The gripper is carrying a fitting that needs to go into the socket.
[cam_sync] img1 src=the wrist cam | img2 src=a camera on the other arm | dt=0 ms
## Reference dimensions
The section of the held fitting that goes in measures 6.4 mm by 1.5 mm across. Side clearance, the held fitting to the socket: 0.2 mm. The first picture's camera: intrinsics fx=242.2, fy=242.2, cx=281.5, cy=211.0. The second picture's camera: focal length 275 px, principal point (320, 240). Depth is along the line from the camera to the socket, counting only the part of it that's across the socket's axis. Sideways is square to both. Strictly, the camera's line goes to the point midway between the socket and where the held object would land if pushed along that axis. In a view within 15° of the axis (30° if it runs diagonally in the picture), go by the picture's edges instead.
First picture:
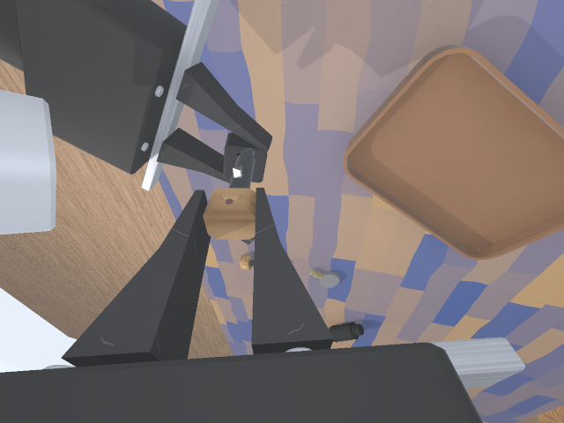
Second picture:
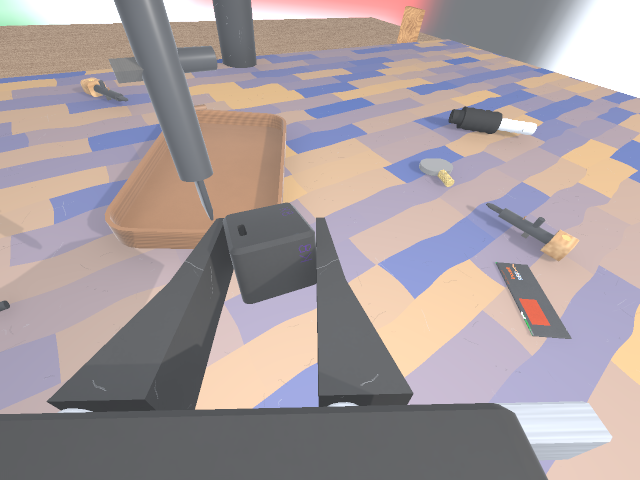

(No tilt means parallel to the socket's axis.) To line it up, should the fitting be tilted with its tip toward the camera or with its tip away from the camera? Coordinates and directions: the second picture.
Tilt it 4° with its tip toward the camera.
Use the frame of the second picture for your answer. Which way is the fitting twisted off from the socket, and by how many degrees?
Counterclockwise, 11°
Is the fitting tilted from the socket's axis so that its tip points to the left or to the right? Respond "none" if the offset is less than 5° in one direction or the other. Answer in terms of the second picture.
none
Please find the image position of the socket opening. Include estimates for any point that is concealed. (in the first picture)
(243, 155)
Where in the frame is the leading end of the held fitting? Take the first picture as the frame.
(249, 148)
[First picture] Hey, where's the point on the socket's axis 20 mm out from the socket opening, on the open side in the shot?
(240, 175)
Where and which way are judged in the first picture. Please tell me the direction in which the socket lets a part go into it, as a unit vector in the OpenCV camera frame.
[-0.07, -0.67, 0.74]
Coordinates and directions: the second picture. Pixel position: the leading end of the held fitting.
(211, 218)
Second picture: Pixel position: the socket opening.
(241, 230)
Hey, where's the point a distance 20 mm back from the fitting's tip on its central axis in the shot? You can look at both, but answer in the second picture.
(186, 142)
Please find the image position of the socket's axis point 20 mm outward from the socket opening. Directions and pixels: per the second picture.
(224, 156)
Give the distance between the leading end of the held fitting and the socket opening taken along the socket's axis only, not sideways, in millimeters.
4
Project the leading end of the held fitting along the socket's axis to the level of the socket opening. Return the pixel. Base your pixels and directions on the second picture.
(214, 231)
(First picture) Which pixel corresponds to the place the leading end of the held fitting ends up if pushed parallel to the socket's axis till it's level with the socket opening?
(249, 145)
